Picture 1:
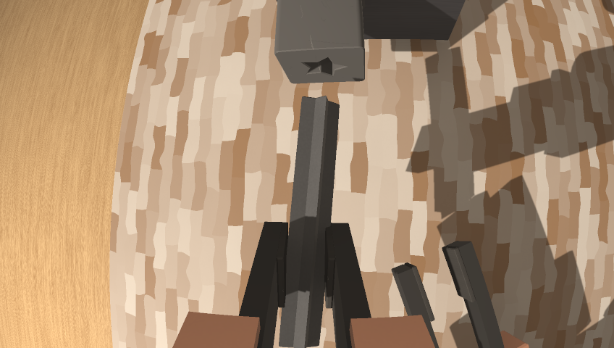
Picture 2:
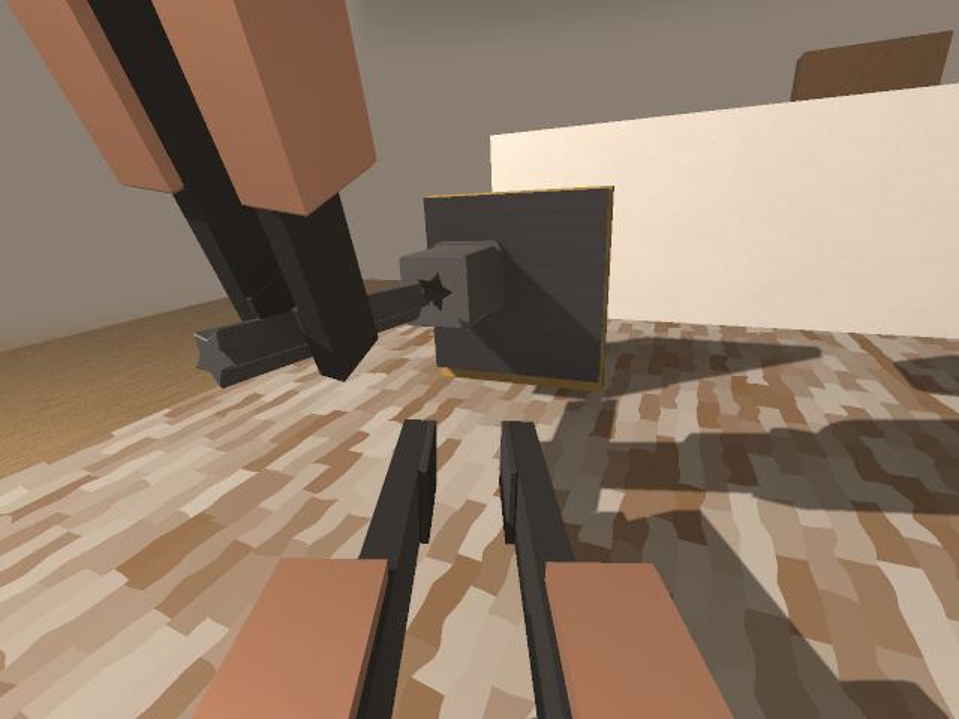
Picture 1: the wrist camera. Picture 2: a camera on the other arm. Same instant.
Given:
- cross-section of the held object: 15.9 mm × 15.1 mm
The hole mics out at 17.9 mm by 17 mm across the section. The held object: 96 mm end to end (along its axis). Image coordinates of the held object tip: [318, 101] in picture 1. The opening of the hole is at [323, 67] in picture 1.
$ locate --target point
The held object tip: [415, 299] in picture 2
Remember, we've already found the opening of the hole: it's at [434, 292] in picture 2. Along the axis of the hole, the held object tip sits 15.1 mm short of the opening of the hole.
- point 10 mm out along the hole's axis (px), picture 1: [323, 89]
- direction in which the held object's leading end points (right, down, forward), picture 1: [0.09, -0.98, 0.17]
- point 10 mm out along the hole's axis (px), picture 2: [424, 297]
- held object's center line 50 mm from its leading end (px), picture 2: [336, 322]
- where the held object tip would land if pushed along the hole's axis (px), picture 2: [430, 292]
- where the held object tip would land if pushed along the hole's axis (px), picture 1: [319, 67]

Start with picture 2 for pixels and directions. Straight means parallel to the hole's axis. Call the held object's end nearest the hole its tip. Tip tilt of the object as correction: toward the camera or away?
As correction, the tip should be tilted 2° away from the camera.

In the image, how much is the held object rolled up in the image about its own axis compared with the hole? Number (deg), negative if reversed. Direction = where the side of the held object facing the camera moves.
-9

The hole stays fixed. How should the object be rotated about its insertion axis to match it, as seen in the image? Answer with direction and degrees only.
counterclockwise 9 degrees

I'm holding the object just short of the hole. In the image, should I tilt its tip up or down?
Up

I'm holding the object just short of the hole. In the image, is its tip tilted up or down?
Down

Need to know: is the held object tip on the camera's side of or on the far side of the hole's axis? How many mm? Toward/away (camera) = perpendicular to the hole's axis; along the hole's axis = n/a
far side, 1.7 mm

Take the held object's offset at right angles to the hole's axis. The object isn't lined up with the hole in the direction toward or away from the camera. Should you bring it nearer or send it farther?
Nearer
